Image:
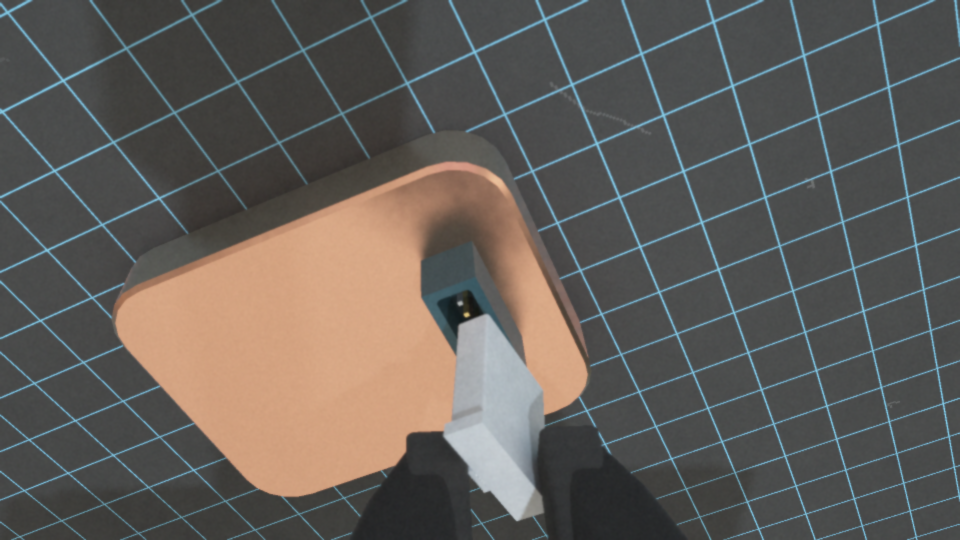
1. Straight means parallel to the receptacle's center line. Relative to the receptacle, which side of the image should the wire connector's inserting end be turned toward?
Left
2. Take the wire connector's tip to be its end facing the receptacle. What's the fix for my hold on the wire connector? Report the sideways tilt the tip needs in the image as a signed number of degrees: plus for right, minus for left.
-5.5°
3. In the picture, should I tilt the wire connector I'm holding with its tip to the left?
Yes
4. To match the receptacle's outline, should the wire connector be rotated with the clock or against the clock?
with
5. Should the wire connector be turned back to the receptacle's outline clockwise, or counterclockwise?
clockwise
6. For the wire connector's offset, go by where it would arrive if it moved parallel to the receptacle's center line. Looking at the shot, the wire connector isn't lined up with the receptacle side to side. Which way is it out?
Right
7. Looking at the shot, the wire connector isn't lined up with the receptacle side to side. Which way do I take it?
Left
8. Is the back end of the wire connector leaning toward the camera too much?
No
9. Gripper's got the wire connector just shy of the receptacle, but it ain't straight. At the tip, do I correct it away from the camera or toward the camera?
Away
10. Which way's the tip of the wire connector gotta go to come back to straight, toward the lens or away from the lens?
Away
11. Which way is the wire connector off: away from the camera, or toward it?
toward
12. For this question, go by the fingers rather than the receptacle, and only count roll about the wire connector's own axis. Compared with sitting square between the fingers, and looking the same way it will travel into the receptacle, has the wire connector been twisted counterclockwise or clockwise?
counterclockwise
